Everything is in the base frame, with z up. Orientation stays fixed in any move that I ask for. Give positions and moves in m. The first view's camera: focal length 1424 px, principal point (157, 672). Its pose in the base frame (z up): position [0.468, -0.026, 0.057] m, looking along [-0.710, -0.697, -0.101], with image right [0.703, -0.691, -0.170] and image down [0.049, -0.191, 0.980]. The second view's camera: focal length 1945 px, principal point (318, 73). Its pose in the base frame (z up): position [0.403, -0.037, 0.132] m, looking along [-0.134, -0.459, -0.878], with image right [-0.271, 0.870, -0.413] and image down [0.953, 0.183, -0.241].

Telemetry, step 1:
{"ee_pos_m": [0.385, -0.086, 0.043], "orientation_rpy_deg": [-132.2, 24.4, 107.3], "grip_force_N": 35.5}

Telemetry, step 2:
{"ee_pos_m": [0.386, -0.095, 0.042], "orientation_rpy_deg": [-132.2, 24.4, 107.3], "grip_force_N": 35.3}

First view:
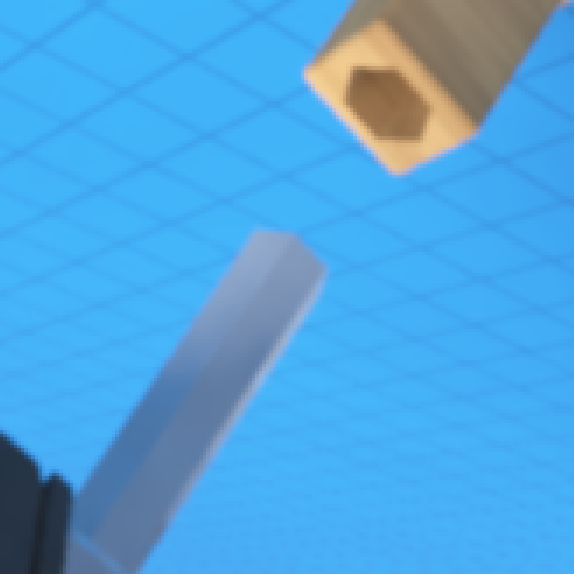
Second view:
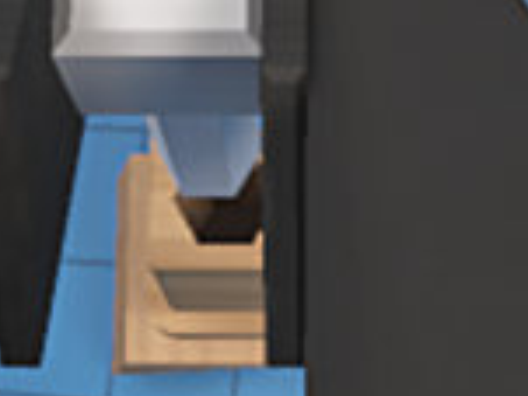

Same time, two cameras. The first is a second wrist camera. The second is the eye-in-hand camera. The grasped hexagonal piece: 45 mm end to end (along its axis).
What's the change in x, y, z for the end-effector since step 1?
[0.001, -0.009, -0.001]

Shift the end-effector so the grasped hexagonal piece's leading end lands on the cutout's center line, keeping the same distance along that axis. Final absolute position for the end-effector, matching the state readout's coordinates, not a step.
[0.386, -0.095, 0.042]
